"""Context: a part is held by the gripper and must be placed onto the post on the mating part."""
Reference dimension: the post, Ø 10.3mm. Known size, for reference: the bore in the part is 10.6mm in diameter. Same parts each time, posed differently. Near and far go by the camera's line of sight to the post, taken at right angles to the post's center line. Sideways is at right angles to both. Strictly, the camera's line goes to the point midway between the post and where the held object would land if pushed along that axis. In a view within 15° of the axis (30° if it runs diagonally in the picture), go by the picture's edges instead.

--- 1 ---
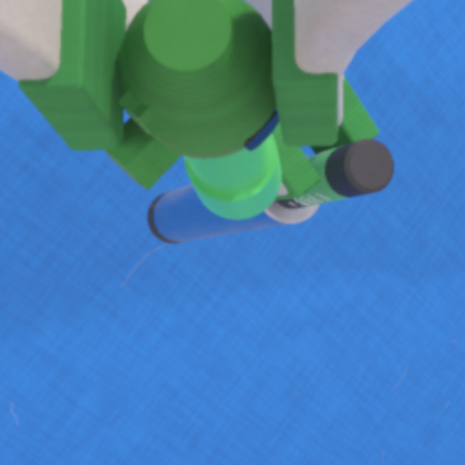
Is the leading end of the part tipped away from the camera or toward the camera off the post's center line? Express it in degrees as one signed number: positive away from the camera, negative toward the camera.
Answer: 19
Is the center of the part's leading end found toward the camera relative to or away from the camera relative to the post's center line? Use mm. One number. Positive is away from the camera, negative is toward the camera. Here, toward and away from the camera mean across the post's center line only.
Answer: -27.3
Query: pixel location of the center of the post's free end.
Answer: [371, 165]
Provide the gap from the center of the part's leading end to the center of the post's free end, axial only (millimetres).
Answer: 4.5 mm

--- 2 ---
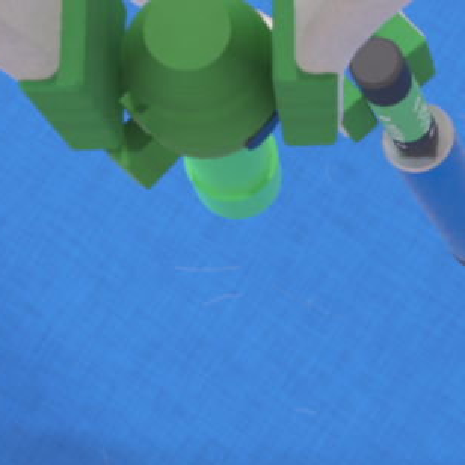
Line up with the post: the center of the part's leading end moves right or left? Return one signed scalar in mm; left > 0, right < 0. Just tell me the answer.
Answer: -21.4
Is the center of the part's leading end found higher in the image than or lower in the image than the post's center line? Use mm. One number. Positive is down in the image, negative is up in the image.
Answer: 24.6
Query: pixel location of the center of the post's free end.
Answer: [374, 60]
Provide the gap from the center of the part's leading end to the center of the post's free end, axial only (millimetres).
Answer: 13.0 mm

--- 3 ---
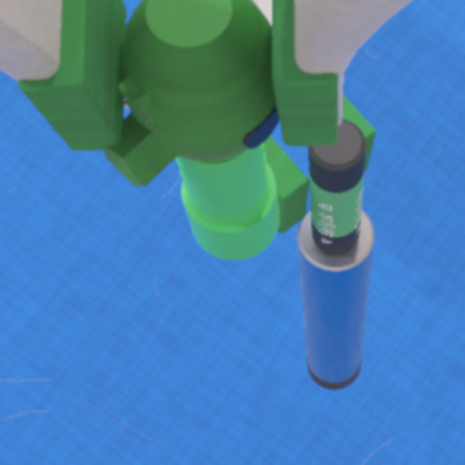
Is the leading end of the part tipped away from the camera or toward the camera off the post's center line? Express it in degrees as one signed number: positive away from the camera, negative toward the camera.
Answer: 0
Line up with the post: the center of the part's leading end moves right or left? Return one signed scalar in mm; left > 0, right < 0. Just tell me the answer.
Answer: -18.6
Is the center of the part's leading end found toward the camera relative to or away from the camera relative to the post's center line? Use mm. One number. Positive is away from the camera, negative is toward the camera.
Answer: -13.1
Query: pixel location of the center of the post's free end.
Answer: [336, 141]
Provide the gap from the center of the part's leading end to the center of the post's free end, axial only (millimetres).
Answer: 0.2 mm

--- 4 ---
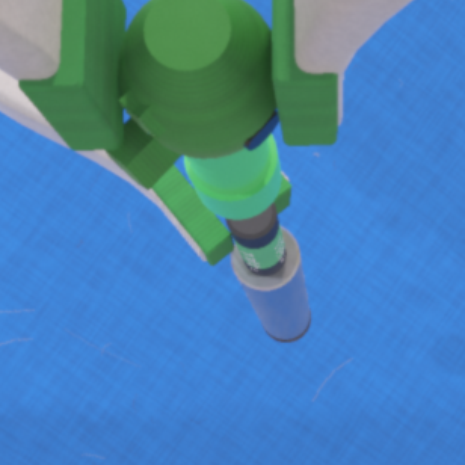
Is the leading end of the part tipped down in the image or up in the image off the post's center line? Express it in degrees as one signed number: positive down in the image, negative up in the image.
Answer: 0
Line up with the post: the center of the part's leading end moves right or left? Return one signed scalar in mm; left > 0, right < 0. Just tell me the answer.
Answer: 0.0
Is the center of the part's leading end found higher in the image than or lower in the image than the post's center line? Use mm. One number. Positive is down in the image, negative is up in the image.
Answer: 0.0
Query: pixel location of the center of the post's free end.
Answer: [250, 212]
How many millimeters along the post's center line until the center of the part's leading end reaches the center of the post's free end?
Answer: Can't tell exactly from nearly end-on: about 21 to 42 mm. A look from the side would help.

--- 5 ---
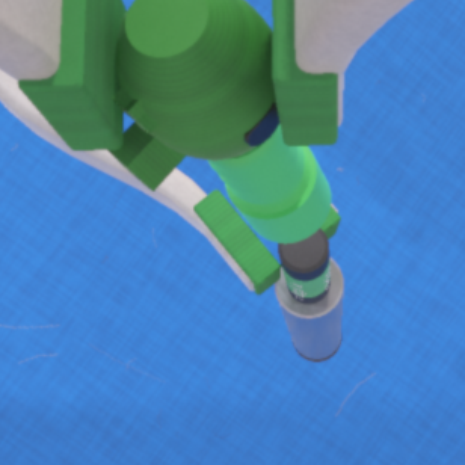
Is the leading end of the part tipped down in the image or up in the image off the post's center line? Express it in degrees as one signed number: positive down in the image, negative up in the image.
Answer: 6
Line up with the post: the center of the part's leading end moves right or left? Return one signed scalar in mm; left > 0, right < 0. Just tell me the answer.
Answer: -1.6
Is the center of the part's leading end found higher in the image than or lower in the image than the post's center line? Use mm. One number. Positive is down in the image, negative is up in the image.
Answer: -1.7
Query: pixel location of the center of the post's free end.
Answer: [303, 246]
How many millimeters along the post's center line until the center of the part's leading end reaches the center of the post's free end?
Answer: Can't tell exactly from nearly end-on: about 24 to 45 mm. A look from the side would help.

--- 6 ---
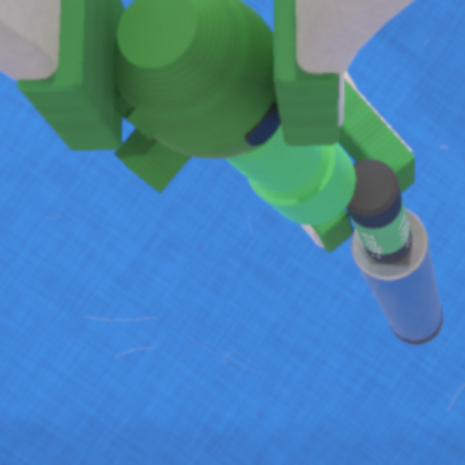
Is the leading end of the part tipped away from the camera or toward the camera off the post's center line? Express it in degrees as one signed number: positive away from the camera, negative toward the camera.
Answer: -4
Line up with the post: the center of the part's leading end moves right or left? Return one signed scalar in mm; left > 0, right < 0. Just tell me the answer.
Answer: -8.4
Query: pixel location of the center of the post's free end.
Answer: [368, 185]
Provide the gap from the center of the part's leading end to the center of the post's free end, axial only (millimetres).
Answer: 4.2 mm

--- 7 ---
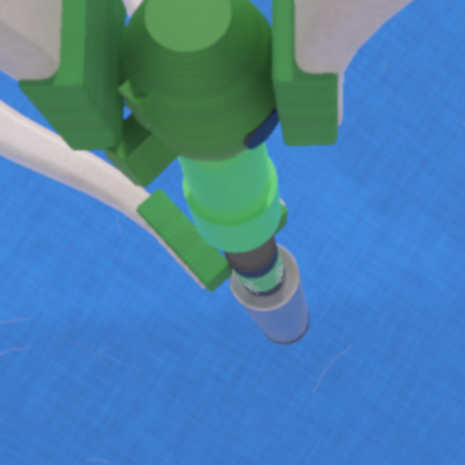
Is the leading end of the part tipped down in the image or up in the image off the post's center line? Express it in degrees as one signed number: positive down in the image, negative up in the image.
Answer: 10
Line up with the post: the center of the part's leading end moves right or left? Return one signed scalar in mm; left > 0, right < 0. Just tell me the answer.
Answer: -0.1
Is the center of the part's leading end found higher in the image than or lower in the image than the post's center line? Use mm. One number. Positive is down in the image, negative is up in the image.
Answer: -1.7
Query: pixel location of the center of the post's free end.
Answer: [248, 244]
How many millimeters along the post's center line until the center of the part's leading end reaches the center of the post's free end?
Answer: Can't tell exactly from nearly end-on: about 19 to 40 mm. A look from the side would help.

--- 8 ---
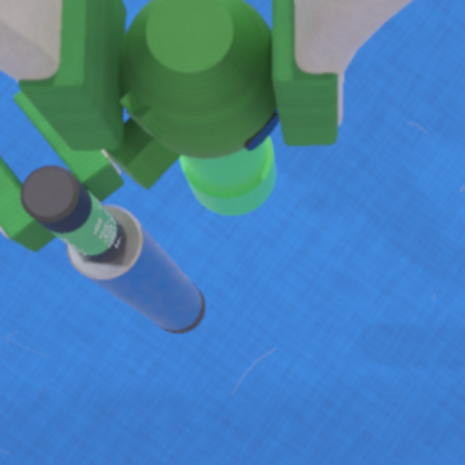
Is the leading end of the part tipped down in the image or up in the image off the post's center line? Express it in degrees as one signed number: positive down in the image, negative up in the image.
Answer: 0
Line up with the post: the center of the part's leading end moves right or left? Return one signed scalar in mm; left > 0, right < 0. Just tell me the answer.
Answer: 32.1
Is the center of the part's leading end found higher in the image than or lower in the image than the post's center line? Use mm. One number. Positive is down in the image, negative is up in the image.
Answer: -2.9
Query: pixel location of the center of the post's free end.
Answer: [48, 192]
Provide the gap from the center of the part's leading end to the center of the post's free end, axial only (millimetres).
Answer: 1.3 mm
